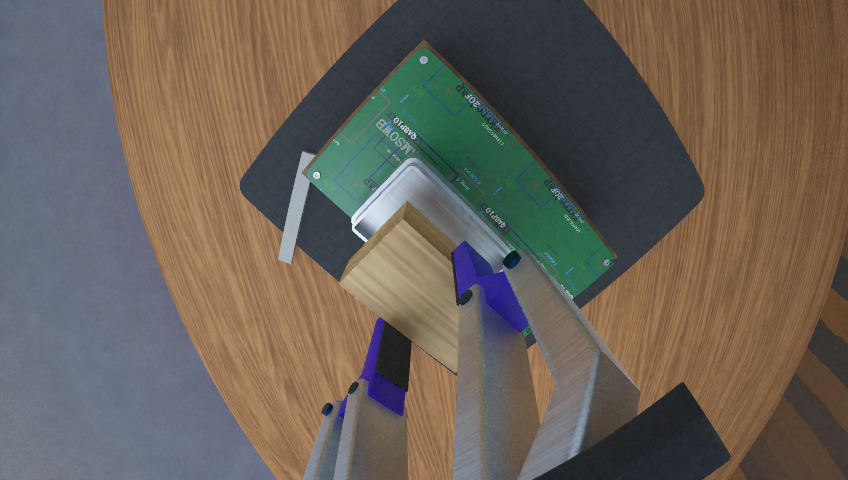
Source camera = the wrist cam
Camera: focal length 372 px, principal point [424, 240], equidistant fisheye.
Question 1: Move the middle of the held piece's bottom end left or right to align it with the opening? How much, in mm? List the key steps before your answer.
Leading end at [432, 278], opening at [433, 245]
Gap along the axis ≈ 25.0 mm
Pushed straight in, it lands at [432, 252]
Its miss has a component of 0.5 px left
Scale that way ≈ 2.15 px/mm
Offset = 0.5 / 2.15 = 0.2 mm
So: right, 0.2 mm

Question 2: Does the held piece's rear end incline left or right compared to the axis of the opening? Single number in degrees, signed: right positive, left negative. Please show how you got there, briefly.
Leading end at [432, 278]
20 mm back along its center line: [432, 305]
If it were straight, that would be at [432, 305]
The difference has a component of 0.1 px left
At about 2.78 px/mm, that's 0.1 / 2.78 = 0.0 mm
Its rear end leans asin(0.0 / 20) = 0° that way
So: 0

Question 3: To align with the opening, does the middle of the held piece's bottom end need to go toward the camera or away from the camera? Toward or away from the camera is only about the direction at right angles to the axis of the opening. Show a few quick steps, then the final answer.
Leading end at [432, 278], opening at [433, 245]
Gap along the axis ≈ 25.0 mm
Pushed straight in, it lands at [432, 252]
Its miss has a component of 7.2 px away from the camera
Scale that way ≈ 1.96 px/mm
Offset = 7.2 / 1.96 = 3.7 mm
So: toward

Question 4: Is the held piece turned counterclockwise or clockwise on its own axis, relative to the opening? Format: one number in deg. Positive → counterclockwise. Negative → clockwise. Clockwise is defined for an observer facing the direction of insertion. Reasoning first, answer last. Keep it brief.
Across its leading end, its midline runs from [377, 230] to [481, 320]
Matched to the opening, that would run from [377, 230] to [480, 320]
So it's rolled about 1° counterclockwise
So: 1

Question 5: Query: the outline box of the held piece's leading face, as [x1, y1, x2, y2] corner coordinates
[349, 200, 511, 342]

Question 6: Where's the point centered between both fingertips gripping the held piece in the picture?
[430, 294]

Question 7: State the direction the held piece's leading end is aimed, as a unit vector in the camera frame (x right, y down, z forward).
[0.02, -0.39, 0.92]

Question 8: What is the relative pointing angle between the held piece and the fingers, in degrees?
0°

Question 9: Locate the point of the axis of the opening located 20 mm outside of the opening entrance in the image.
[433, 265]

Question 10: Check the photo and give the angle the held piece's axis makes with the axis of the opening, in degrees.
0°
